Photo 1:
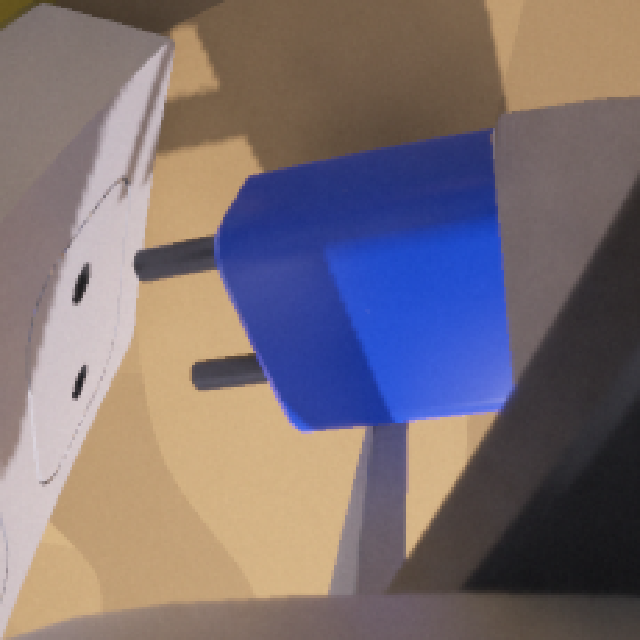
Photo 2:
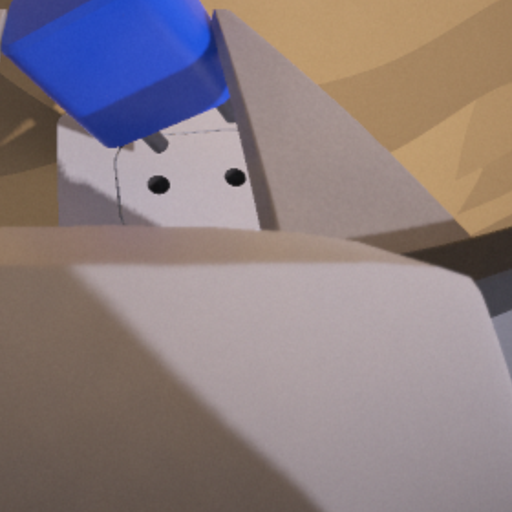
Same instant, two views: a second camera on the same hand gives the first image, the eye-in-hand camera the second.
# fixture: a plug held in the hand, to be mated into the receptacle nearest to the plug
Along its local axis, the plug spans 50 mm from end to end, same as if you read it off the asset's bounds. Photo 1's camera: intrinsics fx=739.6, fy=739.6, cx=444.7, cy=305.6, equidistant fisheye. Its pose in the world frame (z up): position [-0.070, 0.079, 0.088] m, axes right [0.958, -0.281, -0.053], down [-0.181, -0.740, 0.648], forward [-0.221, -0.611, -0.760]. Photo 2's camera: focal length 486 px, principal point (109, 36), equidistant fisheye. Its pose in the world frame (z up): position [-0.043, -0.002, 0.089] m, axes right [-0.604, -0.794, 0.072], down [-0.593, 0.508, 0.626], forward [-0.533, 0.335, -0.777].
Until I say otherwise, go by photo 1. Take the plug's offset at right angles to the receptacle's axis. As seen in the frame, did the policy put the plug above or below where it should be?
Above
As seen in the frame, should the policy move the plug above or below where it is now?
Below
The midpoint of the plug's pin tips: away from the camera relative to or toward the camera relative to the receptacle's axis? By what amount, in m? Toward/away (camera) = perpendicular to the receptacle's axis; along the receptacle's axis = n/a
Away, 0.004 m
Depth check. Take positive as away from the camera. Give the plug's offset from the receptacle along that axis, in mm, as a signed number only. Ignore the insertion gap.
+4
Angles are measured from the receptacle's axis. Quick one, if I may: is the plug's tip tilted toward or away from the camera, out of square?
Away
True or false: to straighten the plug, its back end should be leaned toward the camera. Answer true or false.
false
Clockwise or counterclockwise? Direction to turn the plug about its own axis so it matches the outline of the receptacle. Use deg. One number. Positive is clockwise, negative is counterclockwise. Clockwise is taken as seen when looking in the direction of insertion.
-4
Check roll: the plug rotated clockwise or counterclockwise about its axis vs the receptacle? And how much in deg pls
Clockwise, 4°
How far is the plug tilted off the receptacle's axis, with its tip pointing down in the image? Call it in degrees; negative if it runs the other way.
+22
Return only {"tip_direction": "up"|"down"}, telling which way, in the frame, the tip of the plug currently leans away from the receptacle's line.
{"tip_direction": "down"}
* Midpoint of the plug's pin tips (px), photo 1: (168, 324)
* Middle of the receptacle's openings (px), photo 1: (80, 336)
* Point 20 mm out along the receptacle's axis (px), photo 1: (221, 383)
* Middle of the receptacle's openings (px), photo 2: (197, 181)
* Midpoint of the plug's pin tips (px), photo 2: (197, 132)
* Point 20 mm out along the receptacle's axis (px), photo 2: (210, 127)
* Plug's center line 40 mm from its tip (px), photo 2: (100, 19)
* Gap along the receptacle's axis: 0.010 m
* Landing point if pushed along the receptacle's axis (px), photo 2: (191, 158)
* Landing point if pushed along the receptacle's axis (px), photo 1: (100, 301)
